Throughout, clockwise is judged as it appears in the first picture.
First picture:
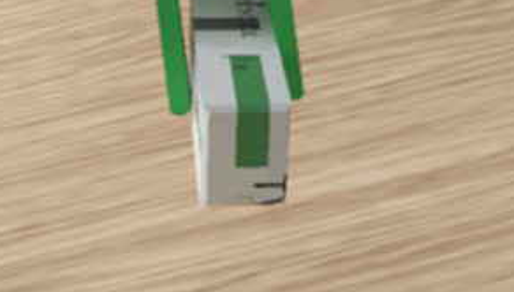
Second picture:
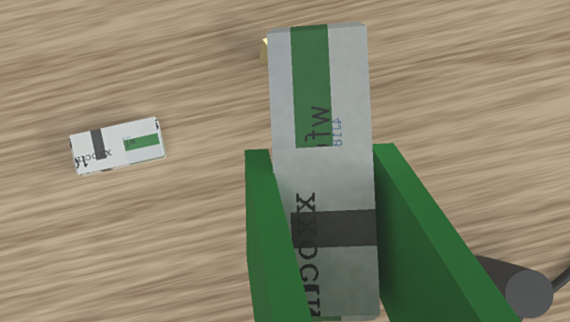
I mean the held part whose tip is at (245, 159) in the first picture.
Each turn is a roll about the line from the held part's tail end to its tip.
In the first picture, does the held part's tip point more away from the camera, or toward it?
toward
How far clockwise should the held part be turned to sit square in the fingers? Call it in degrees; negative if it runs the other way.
-8
